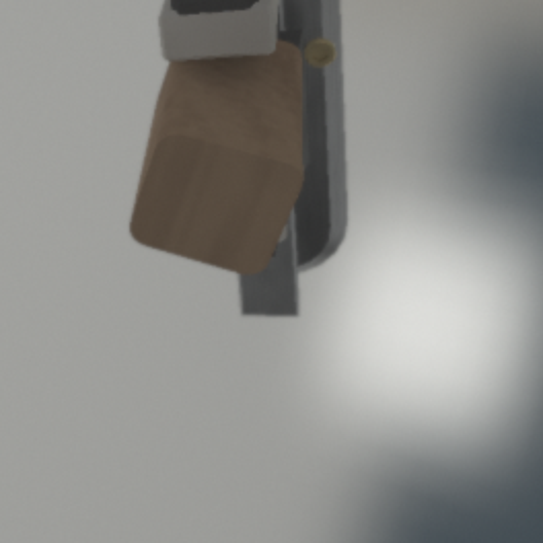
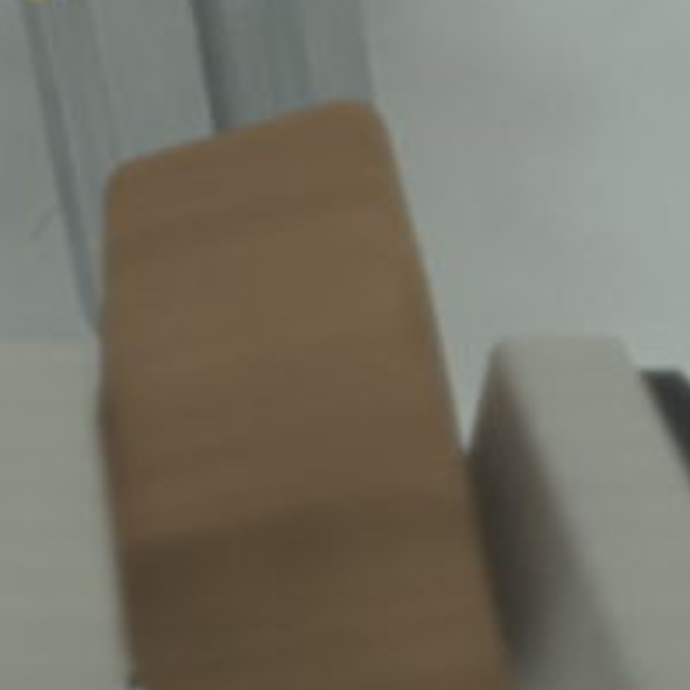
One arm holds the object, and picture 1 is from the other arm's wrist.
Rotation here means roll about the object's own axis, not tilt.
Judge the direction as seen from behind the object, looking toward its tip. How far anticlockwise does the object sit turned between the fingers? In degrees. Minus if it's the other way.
21
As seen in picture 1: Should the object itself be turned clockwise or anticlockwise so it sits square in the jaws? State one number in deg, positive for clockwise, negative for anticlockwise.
-21
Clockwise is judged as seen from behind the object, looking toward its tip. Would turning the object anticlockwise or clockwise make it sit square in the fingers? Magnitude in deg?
Clockwise, 21 degrees
